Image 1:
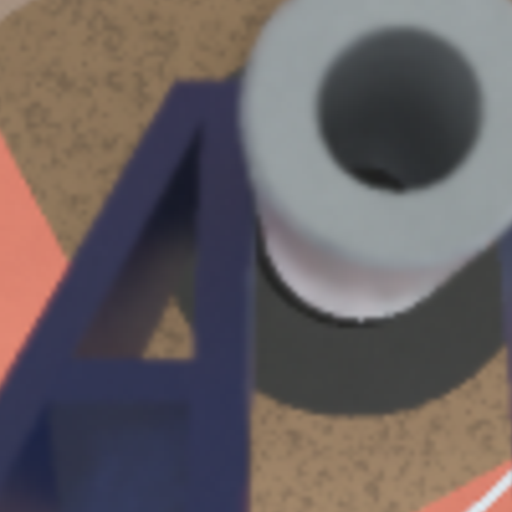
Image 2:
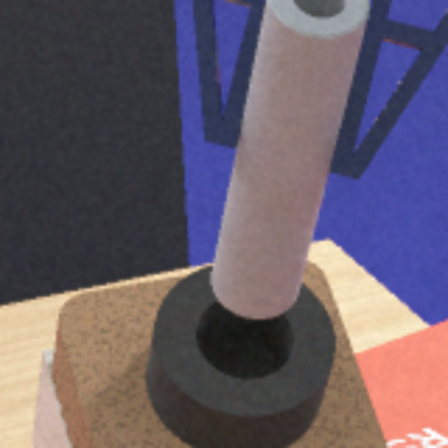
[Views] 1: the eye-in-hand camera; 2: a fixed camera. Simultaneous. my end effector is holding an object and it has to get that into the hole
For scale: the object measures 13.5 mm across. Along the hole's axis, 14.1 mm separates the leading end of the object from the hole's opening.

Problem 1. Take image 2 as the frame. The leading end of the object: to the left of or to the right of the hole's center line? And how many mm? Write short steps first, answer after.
Tip at [255, 281], hole at [245, 337]
Gap along the axis ≈ 14.1 mm
Pushed straight in, it lands at [243, 332]
Its miss has a component of 2.4 px to the left
Scale that way ≈ 6.46 px/mm
Offset = 2.4 / 6.46 = 0.4 mm
Answer: 0.4 mm left

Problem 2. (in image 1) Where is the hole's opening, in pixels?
[353, 222]

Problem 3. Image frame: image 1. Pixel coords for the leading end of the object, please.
[362, 218]

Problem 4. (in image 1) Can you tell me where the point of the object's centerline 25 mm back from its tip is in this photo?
[372, 188]

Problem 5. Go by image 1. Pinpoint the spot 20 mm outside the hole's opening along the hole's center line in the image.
[358, 201]

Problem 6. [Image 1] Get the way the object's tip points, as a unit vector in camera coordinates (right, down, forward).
[0.00, 0.13, 0.99]

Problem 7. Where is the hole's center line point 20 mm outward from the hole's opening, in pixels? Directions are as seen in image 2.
[262, 263]

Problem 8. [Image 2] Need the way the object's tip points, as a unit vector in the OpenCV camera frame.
[-0.18, 0.61, 0.77]

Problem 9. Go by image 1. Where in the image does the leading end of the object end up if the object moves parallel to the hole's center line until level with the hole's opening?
[358, 232]

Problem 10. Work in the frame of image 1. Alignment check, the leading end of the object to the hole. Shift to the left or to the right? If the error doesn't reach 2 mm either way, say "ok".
ok
